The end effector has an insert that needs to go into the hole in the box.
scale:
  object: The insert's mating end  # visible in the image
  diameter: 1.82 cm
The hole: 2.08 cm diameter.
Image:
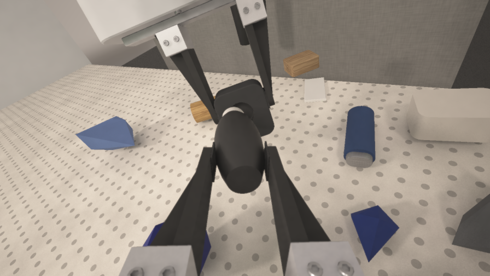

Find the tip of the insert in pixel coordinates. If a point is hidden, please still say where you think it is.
(233, 117)

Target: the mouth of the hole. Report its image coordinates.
(241, 114)

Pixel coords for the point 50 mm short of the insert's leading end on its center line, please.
(239, 150)

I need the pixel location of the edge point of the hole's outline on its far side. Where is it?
(241, 125)

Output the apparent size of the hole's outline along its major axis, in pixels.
25 px

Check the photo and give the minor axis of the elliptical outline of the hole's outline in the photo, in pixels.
23 px

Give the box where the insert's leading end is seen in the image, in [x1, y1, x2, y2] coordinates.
[222, 107, 244, 126]

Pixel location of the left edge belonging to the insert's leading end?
(222, 118)

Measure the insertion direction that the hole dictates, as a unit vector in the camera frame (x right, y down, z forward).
[-0.05, -0.50, 0.86]

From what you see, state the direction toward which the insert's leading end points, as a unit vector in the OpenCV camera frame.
[-0.12, -0.48, 0.87]

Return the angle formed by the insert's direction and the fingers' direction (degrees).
5.1 degrees

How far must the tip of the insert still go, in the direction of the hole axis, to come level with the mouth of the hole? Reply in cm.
0.65 cm

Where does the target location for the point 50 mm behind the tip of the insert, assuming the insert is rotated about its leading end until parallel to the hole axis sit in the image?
(233, 152)

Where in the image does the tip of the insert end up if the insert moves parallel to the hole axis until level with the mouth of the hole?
(233, 114)

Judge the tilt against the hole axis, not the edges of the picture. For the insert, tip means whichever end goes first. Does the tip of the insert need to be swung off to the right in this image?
Yes.

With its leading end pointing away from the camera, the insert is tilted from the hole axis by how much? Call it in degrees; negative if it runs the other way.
0.8
